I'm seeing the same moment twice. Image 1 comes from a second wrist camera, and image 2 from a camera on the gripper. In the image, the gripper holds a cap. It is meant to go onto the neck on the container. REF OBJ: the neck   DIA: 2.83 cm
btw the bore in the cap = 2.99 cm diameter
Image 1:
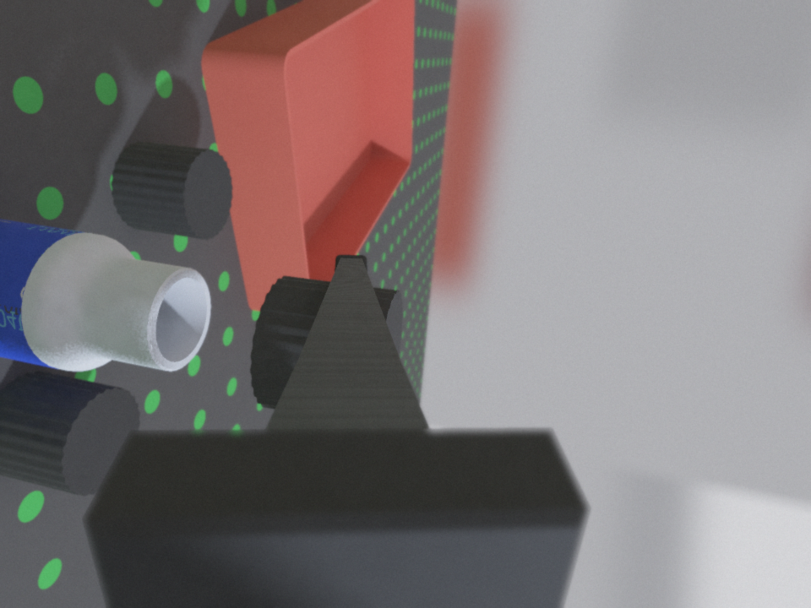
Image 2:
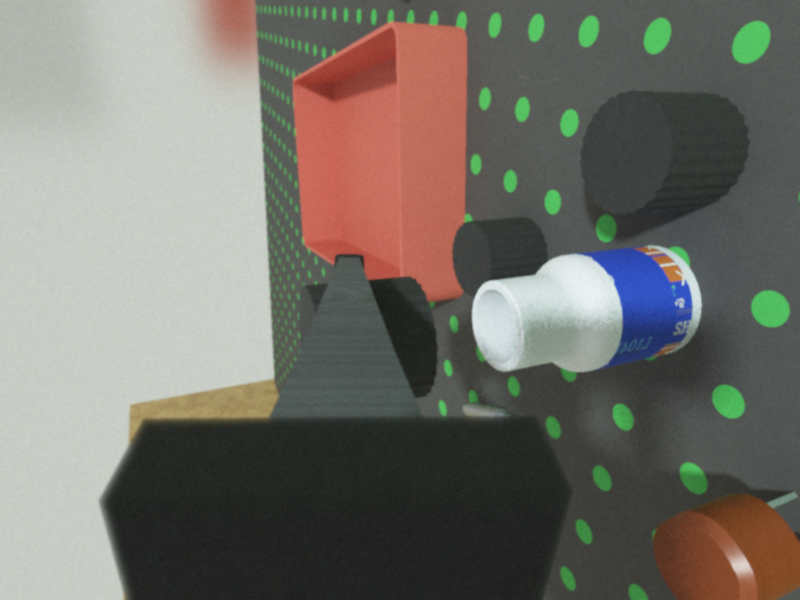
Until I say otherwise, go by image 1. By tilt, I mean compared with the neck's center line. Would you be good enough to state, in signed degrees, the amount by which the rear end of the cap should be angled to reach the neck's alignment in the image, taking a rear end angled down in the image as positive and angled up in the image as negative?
+2°
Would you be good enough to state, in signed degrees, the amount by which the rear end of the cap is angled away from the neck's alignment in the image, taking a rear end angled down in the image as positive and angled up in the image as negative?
-2°
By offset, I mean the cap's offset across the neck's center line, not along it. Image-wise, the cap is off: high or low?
Low
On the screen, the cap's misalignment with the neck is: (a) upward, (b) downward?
(b) downward
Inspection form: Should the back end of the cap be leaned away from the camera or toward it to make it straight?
The back end should be leaned 3° toward the camera.
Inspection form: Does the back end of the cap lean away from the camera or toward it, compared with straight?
The back end leans 3° away from the camera.
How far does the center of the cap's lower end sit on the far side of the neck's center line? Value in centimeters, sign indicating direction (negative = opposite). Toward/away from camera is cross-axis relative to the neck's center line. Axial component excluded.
0.07
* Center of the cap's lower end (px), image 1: (278, 341)
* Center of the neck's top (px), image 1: (183, 319)
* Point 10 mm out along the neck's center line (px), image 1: (216, 325)
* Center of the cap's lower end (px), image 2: (413, 336)
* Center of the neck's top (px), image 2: (495, 326)
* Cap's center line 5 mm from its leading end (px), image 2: (397, 338)
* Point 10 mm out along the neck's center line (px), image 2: (466, 331)
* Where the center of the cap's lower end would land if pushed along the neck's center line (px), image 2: (495, 322)
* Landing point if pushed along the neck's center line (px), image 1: (183, 323)
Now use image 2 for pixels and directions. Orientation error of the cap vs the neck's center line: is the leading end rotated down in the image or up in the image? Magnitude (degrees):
2 deg down
